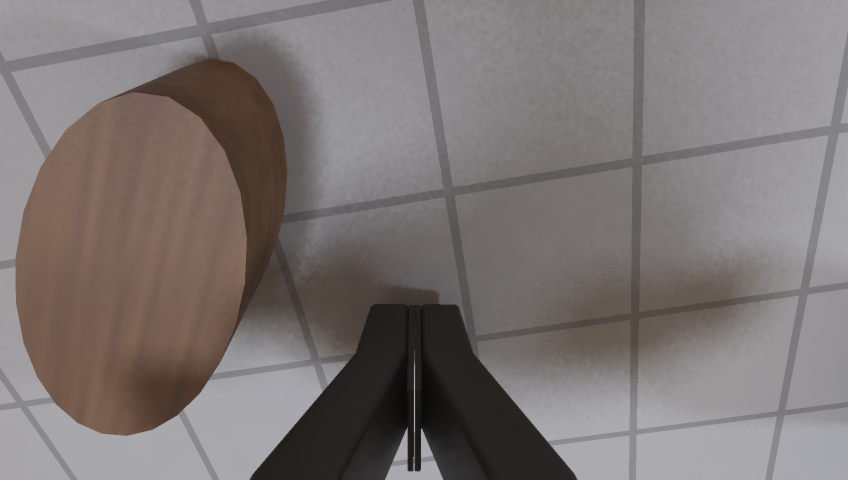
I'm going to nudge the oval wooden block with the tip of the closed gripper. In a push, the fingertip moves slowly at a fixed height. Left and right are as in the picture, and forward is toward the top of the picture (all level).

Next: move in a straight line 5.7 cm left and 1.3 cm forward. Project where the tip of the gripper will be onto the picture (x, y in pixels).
(171, 300)

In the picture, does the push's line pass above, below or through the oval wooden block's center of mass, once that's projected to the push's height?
Below it

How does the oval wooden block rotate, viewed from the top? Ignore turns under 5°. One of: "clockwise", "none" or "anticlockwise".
clockwise

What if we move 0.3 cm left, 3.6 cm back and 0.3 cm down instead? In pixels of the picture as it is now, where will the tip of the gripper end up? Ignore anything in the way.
(406, 436)

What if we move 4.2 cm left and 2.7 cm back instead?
(260, 423)
